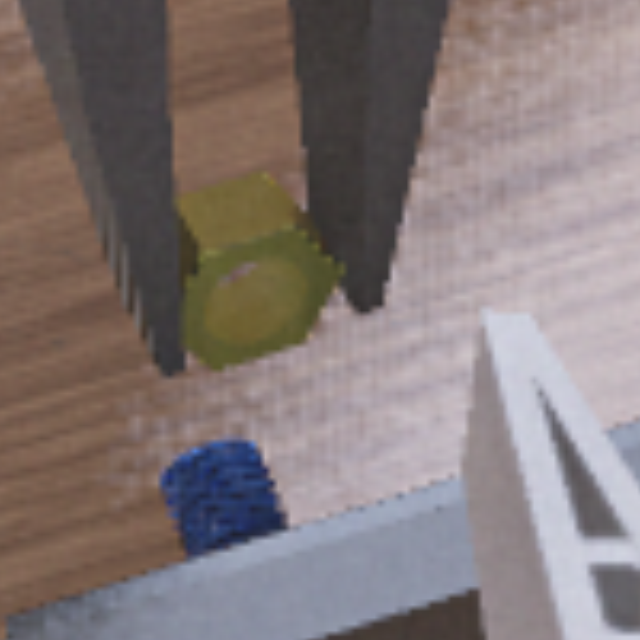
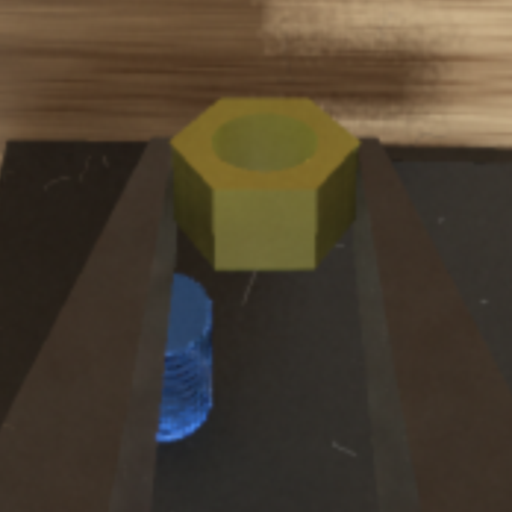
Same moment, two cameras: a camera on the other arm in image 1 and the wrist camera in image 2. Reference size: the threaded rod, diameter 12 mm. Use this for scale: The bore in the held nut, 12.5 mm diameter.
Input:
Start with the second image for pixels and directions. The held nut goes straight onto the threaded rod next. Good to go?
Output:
No. Tilt the held nut's rear end 17 degrees towards the camera, pivoting on its leading end. Move the held nut 12.1 mm left. Then guide it straight on.
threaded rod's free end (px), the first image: (207, 464)
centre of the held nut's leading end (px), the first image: (255, 301)
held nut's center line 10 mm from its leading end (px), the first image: (223, 246)
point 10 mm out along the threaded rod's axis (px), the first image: (177, 387)
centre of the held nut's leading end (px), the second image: (264, 218)
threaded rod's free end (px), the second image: (164, 310)
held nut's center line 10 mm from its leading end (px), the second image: (264, 142)
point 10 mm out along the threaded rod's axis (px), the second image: (163, 259)
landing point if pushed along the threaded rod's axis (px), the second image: (261, 310)
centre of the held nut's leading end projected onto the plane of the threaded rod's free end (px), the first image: (311, 433)
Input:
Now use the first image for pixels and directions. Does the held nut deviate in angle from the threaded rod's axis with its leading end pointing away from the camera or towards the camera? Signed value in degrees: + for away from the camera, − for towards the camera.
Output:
-16
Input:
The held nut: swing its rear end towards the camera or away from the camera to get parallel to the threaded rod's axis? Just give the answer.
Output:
towards
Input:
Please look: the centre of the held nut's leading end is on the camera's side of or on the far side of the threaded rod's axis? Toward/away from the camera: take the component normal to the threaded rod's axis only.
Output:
far side
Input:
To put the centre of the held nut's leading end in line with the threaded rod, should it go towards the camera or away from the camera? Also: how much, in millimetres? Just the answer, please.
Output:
towards, 2.9 mm
